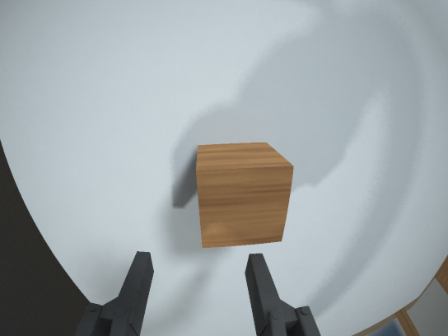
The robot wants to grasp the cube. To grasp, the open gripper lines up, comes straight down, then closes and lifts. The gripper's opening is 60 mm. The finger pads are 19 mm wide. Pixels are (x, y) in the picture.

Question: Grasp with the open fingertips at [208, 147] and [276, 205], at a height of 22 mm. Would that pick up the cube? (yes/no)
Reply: no
